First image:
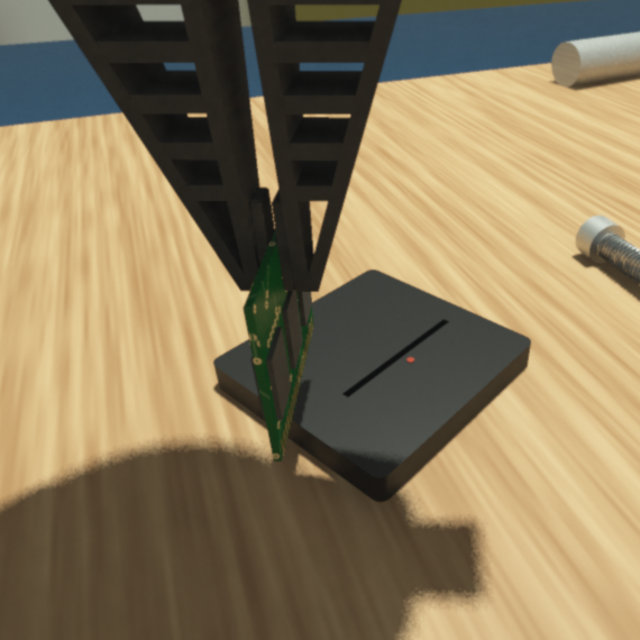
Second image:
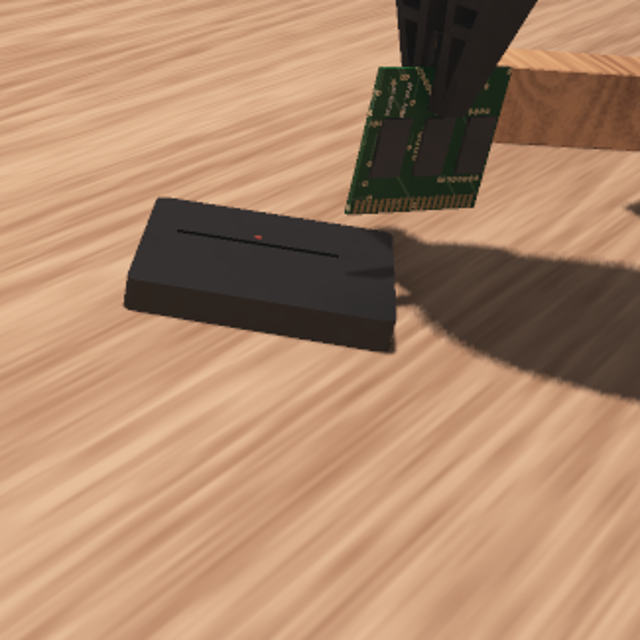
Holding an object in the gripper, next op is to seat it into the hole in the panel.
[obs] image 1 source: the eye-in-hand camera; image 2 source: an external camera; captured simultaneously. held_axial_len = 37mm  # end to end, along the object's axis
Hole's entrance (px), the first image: [399, 354]
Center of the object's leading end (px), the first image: [296, 385]
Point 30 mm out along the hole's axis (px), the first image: [398, 260]
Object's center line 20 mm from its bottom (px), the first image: [285, 313]
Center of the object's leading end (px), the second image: [410, 210]
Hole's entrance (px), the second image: [257, 243]
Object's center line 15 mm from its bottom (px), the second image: [425, 154]
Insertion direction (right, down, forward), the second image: [-0.09, 0.88, 0.47]
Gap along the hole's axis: 14.9 mm
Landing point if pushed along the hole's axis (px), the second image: [398, 263]
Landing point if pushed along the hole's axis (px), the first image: [303, 432]
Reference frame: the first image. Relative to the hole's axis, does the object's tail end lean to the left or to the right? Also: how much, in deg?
0.0 deg
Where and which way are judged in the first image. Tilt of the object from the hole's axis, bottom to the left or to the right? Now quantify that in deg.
0.0 deg
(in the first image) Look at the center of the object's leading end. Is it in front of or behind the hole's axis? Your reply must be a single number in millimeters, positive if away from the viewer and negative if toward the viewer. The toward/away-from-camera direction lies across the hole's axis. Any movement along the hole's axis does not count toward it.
-26.3
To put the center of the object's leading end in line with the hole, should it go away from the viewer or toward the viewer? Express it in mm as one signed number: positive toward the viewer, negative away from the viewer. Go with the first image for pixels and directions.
-26.3
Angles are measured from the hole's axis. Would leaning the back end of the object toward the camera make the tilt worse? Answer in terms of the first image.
Yes
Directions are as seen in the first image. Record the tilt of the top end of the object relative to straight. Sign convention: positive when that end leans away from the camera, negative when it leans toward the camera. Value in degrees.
-2.3°
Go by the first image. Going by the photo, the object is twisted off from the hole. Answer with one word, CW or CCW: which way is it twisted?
CCW
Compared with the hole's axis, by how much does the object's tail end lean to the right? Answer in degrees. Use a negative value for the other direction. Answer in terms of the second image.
1.5
